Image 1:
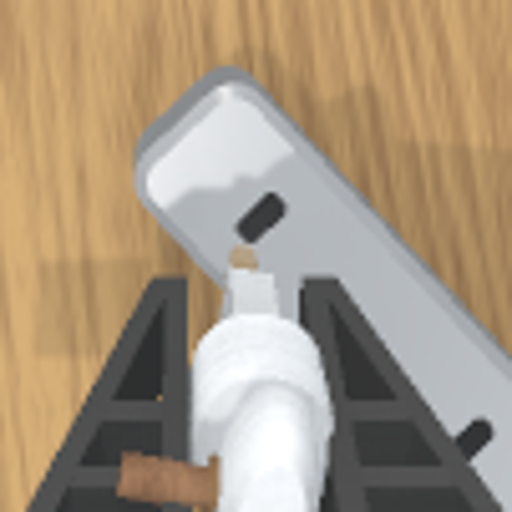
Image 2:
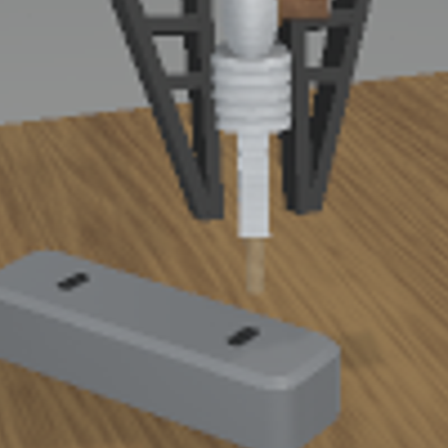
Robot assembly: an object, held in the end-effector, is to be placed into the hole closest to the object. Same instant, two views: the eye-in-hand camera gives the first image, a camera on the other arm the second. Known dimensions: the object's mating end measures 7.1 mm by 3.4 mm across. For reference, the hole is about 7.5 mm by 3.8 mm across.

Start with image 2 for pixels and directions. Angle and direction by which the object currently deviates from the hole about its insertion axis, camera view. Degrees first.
37° counterclockwise
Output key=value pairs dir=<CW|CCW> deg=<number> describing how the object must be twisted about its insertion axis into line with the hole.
dir=CW deg=37
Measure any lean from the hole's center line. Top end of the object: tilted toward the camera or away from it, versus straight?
Away
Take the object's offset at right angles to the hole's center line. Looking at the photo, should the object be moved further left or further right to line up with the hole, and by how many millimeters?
Further left, 2.6 mm
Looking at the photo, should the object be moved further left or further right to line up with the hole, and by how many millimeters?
Further left, 2.6 mm
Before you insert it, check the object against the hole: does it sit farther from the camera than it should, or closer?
Farther
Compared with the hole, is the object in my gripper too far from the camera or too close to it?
It's too far from the camera.
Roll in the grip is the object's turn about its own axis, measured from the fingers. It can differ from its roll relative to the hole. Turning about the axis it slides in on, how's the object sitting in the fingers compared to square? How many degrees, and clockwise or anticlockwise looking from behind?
10 degrees clockwise
